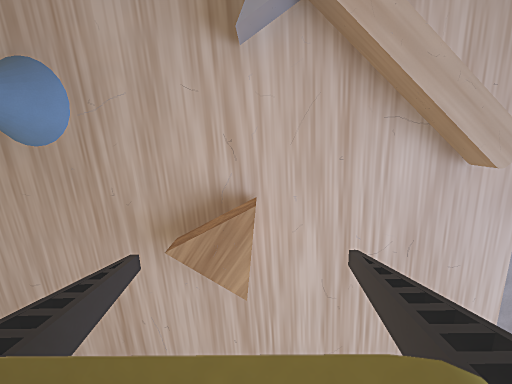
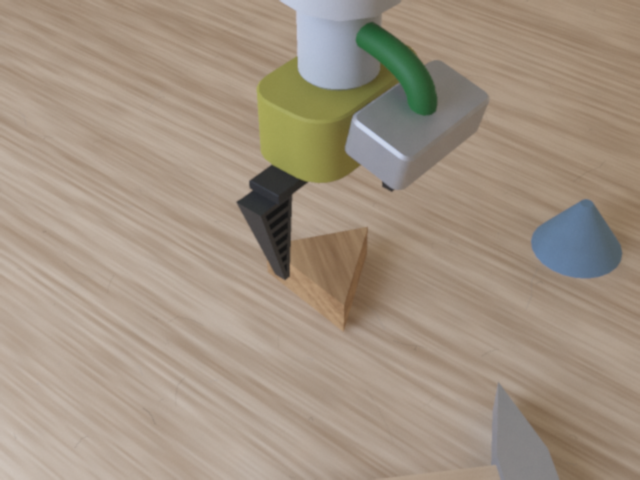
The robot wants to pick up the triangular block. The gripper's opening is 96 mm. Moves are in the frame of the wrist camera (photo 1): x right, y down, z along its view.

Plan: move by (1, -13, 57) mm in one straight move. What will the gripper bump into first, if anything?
Nothing

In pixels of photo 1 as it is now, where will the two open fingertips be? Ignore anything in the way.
(182, 218) and (317, 215)

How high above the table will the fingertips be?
22 mm

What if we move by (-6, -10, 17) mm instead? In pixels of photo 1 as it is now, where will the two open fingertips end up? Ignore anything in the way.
(145, 232) and (323, 228)

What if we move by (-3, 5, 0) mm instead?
(132, 271) and (341, 267)

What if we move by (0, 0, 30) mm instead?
(165, 246) and (327, 242)

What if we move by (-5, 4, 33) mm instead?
(159, 251) and (318, 247)
